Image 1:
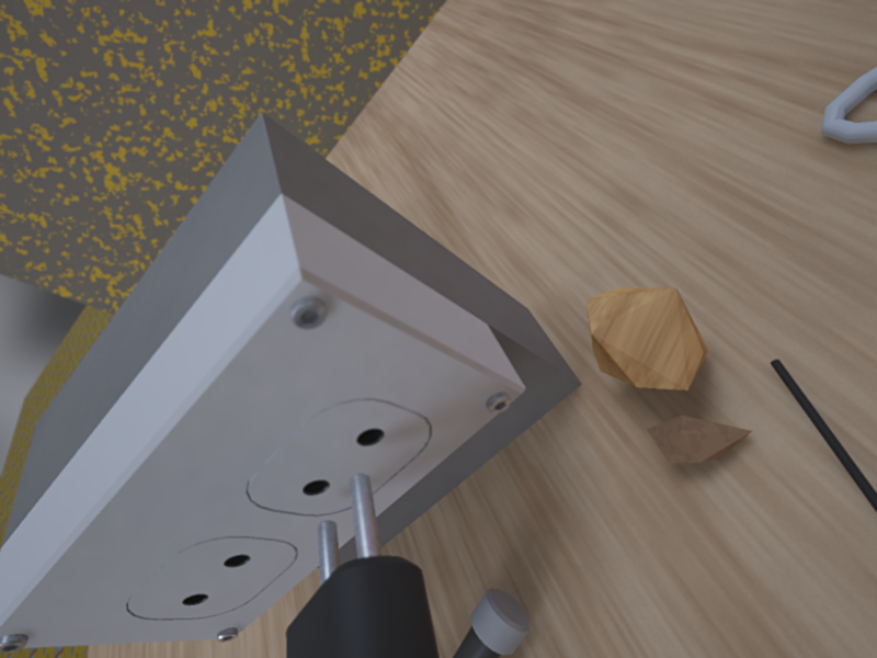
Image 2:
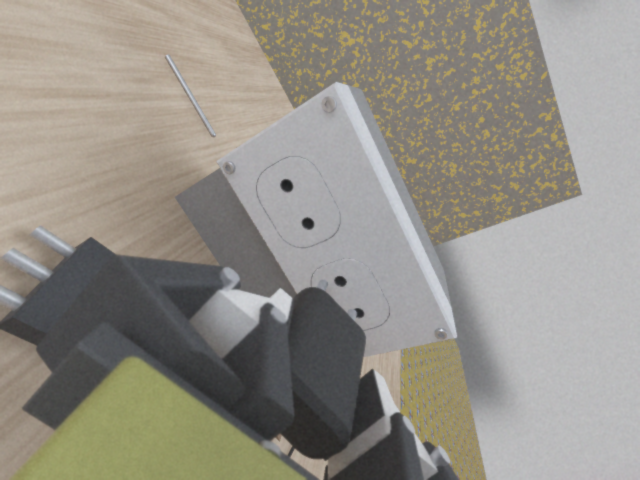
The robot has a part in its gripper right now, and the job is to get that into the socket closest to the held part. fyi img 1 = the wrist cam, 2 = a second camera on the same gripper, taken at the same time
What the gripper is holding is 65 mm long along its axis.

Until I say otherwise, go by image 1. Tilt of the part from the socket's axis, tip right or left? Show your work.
Tip at [342, 501]
20 mm back along its center line: [352, 599]
If it were straight, that would be at [362, 595]
The difference has a component of 11.4 px left
At about 5.52 px/mm, that's 11.4 / 5.52 = 2.1 mm
Its tail end leans asin(2.1 / 20) = 6° that way, so its tip points right
=> Right
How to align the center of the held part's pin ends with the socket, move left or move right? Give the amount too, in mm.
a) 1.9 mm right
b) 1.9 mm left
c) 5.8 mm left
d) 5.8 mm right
a
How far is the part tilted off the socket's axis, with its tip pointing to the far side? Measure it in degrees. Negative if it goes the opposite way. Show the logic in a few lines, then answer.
Tip at [342, 501]
20 mm back along its center line: [352, 599]
If it were straight, that would be at [362, 595]
The difference has a component of 0.2 px to the far side
At about 1.96 px/mm, that's 0.2 / 1.96 = 0.1 mm
Its tail end leans asin(0.1 / 20) = 0° that way
=> 0
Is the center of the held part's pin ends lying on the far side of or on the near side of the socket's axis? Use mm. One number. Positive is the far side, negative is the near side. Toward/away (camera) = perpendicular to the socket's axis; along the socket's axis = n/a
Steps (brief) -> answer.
Image 1: tip at [342, 501], socket at [342, 463]
Image 2: tip at [338, 297], socket at [349, 297]
Let g be the gap along the axis, d the offset away from image 1's camera, and s the offset to the right in image 1
s ≈ -1.9 mm
In image 1 it looks 7.8 mm out along the axis: 0.84 g + 0.54 d + 0.01 s = 7.8
In image 2 it looks -5.0 mm across the axis (right is positive): -1.0 d - 0.05 s = -5.0
Solving: g = 6.0 mm, d = 5.1 mm
=> 5.1
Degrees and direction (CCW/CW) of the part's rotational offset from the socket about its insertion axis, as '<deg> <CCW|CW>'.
17 CCW
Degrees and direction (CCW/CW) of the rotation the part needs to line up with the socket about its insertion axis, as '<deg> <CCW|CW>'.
17 CW
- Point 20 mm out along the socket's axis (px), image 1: [363, 550]
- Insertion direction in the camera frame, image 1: [-0.33, -0.65, 0.68]
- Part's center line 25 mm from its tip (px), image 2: [325, 329]
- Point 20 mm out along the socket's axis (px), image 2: [340, 324]
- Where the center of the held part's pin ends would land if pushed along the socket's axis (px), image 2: [340, 290]
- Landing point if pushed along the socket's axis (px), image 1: [337, 477]
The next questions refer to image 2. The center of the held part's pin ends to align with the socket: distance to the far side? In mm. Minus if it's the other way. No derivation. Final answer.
2.0
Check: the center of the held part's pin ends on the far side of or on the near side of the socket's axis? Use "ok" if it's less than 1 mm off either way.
Near side
